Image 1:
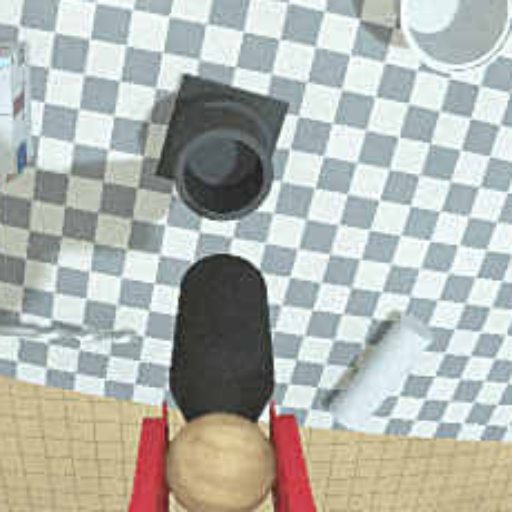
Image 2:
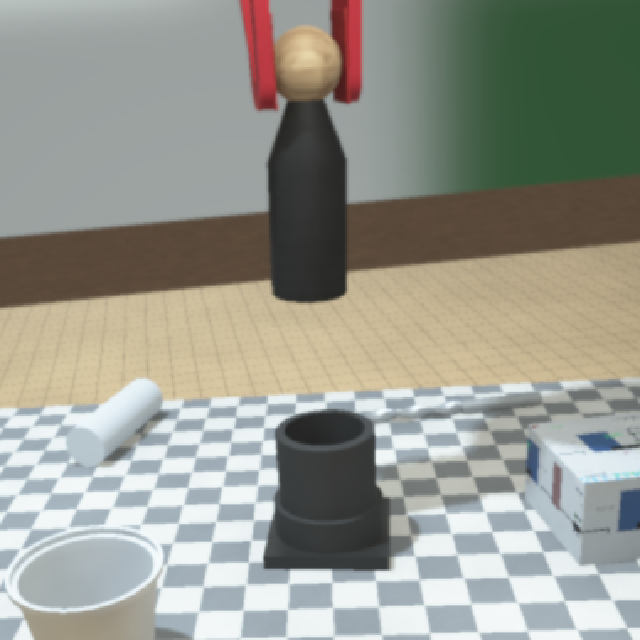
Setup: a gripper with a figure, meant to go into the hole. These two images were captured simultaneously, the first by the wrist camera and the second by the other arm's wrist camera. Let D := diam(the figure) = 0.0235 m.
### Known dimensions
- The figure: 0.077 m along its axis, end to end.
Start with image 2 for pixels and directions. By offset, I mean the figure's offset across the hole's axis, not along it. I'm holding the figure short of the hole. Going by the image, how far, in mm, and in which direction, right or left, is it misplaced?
2.4 mm, left
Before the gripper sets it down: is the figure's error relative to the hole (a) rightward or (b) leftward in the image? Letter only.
b
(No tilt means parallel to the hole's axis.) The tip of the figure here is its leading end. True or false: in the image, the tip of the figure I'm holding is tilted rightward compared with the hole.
False
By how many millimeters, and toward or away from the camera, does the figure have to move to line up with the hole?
18.0 mm toward the camera.
